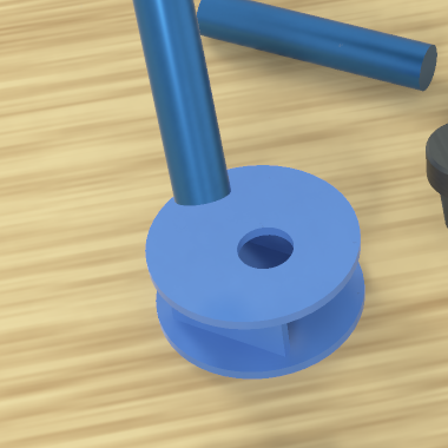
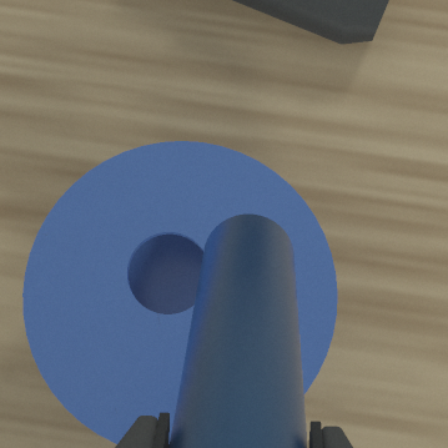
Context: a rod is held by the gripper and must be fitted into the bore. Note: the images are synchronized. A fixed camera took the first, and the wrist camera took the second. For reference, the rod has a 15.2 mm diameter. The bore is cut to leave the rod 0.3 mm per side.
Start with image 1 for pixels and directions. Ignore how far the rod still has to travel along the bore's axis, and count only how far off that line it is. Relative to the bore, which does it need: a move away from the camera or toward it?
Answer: away

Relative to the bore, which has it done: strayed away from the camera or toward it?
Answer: toward

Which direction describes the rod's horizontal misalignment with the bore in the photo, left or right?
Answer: Left

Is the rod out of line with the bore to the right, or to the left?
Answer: left

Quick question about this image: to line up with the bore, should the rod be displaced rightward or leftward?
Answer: It should be displaced rightward.

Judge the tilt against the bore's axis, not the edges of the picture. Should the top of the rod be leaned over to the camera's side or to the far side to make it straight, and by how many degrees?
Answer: To the camera's side, 26.5 degrees.

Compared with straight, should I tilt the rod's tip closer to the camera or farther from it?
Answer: Farther from the camera.

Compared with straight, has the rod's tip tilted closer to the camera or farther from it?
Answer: Closer to the camera.

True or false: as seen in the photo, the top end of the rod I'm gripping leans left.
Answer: True

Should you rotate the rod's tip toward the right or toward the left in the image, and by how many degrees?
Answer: Toward the left, 2.3°

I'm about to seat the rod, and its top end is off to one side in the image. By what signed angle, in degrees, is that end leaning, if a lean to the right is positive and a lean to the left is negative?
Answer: -2.3°
